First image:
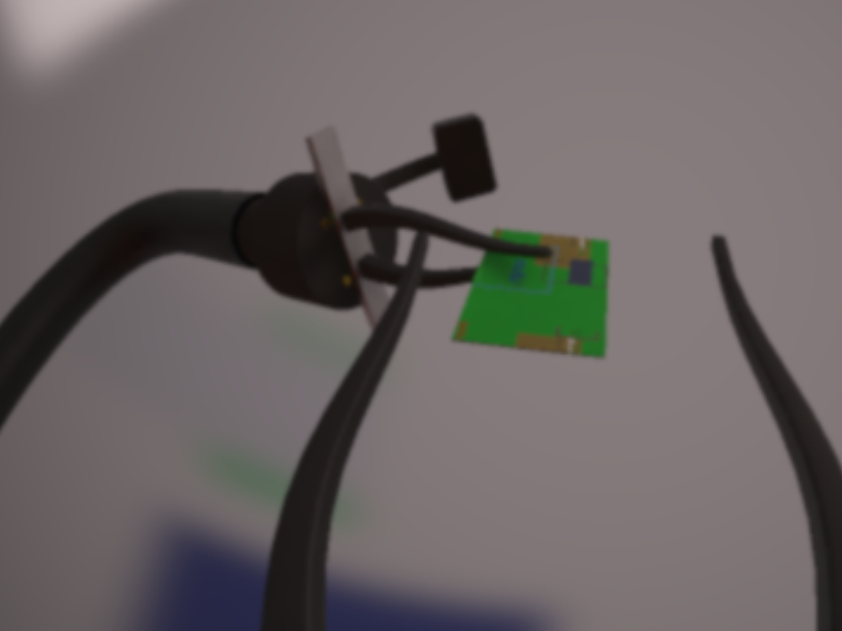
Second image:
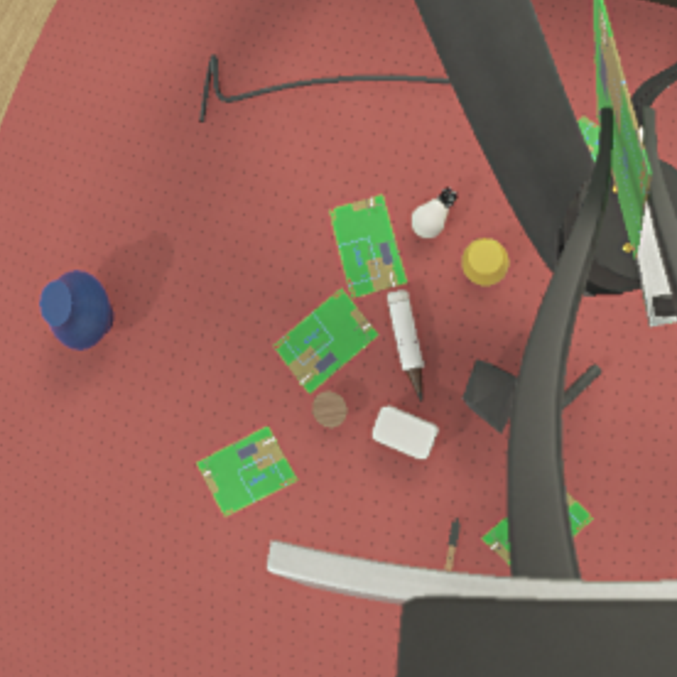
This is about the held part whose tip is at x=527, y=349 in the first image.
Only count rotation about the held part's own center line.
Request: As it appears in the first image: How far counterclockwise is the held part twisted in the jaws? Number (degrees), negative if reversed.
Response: -15

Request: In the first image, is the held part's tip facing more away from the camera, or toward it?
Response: toward

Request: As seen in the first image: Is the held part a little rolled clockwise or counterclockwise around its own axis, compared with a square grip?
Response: clockwise

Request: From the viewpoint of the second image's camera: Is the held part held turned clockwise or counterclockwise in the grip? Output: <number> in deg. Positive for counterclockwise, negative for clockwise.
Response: 15

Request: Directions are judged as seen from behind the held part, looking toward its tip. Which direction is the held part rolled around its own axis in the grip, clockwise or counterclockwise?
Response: counterclockwise
